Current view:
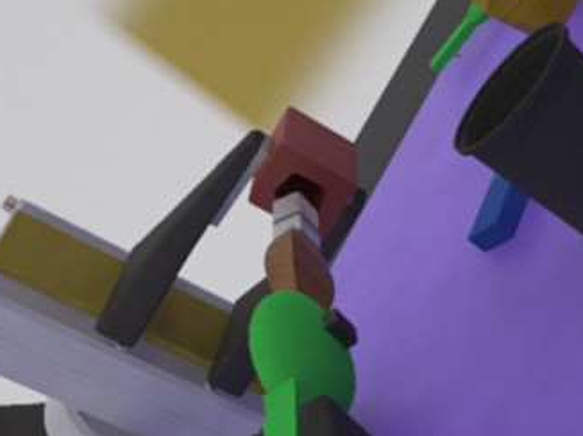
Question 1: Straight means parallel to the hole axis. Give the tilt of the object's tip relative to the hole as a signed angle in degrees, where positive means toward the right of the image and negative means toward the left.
-5°
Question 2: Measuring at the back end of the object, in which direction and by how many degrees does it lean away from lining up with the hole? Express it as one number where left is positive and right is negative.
-5°
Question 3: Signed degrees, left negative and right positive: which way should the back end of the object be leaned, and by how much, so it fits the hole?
-5°
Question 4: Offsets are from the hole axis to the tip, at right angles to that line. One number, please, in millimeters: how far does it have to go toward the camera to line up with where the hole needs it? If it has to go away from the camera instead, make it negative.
+2.3 mm
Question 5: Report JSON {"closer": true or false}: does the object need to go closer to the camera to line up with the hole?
{"closer": true}
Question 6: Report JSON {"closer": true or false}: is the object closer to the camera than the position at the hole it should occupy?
{"closer": false}
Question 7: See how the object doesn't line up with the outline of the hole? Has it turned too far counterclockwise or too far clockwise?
clockwise
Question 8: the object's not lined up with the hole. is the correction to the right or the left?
to the right
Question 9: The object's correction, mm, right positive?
0.7 mm
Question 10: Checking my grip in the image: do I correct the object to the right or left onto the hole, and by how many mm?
Right, 0.7 mm
